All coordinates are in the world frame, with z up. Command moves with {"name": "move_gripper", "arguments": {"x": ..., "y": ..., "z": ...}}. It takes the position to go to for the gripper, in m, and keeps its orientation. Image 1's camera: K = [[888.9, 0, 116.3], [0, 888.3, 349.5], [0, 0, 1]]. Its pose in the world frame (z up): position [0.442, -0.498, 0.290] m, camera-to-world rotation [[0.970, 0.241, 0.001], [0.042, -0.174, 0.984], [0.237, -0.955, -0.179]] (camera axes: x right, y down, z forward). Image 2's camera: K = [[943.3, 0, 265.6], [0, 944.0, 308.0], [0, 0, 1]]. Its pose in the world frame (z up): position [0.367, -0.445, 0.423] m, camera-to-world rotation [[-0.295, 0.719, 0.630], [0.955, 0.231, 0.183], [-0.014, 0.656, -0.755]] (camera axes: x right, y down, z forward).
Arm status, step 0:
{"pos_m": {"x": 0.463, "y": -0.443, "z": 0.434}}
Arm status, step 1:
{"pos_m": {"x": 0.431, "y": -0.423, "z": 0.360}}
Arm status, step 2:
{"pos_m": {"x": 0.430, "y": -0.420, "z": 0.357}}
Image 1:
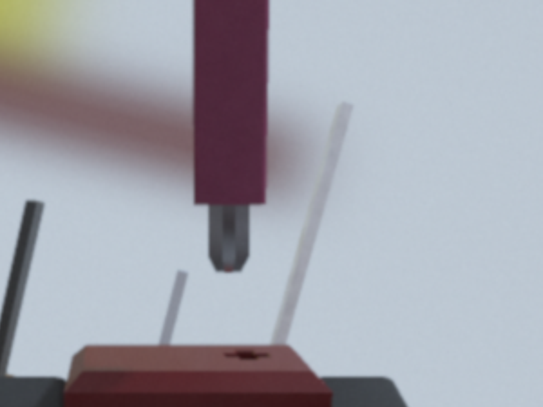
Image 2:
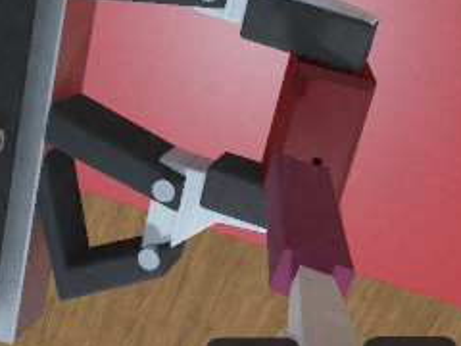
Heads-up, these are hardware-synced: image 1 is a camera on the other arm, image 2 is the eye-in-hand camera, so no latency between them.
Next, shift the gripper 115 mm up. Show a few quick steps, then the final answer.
Now at {"x": 0.430, "y": -0.420, "z": 0.357}
Move by {"x": 0.000, "y": 0.000, "z": 0.115}
x: 0.430 + 0.000 = 0.430
y: -0.420 + 0.000 = -0.420
z: 0.357 + 0.115 = 0.472
Answer: {"name": "move_gripper", "arguments": {"x": 0.430, "y": -0.420, "z": 0.472}}

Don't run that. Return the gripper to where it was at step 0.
{"name": "move_gripper", "arguments": {"x": 0.463, "y": -0.443, "z": 0.434}}
